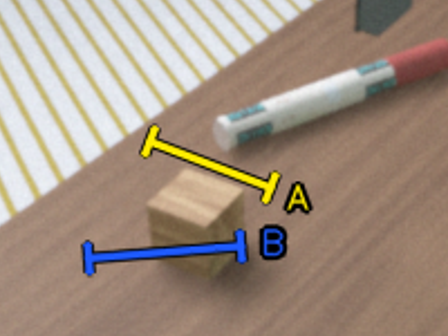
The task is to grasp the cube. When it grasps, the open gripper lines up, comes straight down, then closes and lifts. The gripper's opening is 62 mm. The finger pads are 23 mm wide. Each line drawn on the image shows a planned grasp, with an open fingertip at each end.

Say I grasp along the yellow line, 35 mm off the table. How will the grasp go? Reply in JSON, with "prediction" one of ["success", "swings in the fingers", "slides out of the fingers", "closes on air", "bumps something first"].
{"prediction": "closes on air"}
